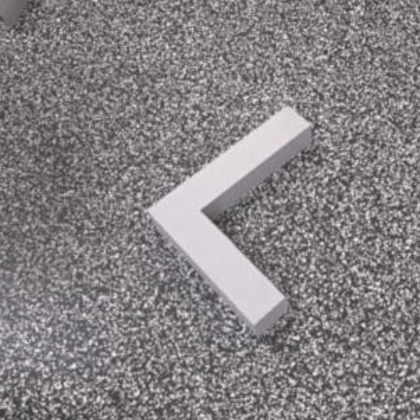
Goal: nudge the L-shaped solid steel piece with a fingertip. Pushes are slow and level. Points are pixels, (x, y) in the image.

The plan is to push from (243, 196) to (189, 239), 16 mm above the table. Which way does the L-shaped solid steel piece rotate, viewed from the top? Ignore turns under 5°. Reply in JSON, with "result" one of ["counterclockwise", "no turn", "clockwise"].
{"result": "no turn"}
